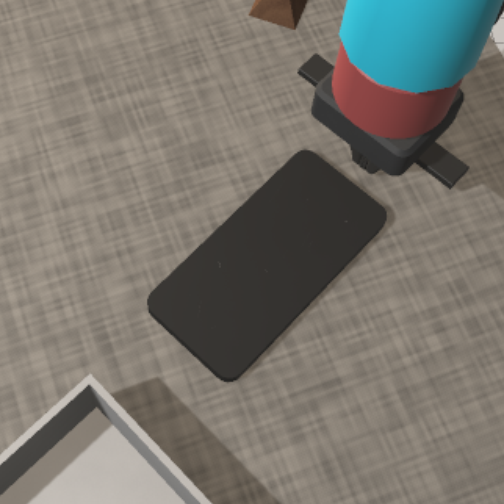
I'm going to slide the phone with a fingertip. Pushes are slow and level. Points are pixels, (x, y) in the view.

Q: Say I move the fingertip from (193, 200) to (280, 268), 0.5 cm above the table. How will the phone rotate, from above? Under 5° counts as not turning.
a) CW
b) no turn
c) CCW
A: b
